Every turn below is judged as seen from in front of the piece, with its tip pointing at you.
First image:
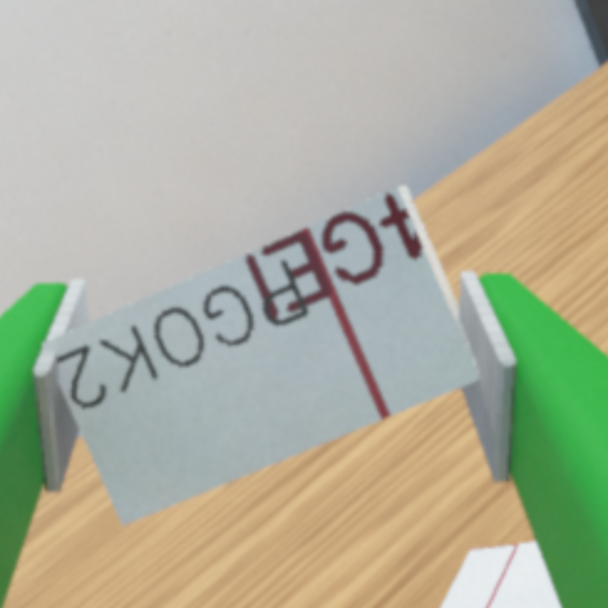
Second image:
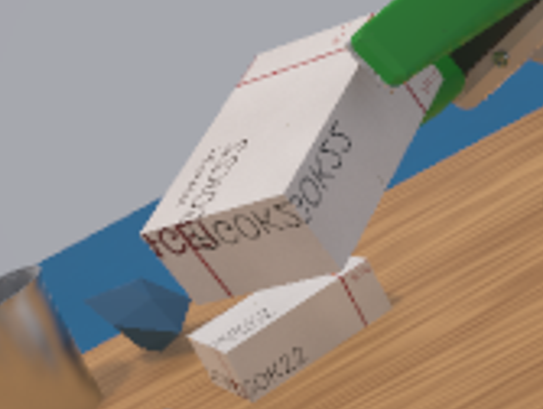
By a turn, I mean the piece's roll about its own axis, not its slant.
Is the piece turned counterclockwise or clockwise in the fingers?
Clockwise

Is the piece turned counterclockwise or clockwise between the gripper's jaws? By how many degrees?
22.6° clockwise
